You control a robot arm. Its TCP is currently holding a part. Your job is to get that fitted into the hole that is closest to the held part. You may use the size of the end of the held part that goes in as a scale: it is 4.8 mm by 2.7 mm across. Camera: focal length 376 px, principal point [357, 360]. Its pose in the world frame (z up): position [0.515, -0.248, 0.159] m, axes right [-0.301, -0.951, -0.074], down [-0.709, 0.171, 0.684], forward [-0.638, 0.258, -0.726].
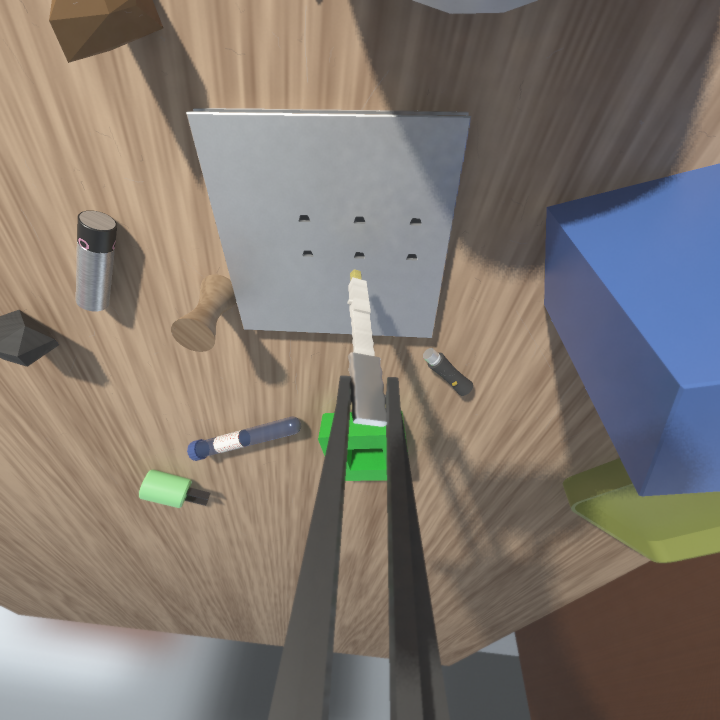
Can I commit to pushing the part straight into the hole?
Not yet. Swing the part's tail end 9° to the left and 10° nearer to the camera, pivoting on its tip. Turn it 22° anticlockwise, as seen from its tail end. Shift the part 1.0 mm nearer to the camera. Then push it straight in.
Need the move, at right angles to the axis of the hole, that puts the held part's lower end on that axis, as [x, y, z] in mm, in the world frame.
[0.8, -0.7, 0.0]
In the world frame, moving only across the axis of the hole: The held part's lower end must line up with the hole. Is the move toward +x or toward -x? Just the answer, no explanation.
+x
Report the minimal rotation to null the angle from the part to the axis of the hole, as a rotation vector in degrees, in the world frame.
[-4, 12, 0]
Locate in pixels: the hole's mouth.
[359, 255]
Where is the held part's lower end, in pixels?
[356, 272]
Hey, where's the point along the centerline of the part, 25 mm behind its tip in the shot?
[360, 317]
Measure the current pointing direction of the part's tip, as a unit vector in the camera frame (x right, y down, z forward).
[-0.06, -0.81, 0.59]
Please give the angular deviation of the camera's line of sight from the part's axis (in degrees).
41°
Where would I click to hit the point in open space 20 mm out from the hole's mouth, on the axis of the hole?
[356, 279]
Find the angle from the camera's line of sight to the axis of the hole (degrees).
28°
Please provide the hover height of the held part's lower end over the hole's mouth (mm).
13.0 mm
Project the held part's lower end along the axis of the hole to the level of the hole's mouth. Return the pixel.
[358, 257]
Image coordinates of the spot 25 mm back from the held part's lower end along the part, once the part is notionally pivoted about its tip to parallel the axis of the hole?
[351, 307]
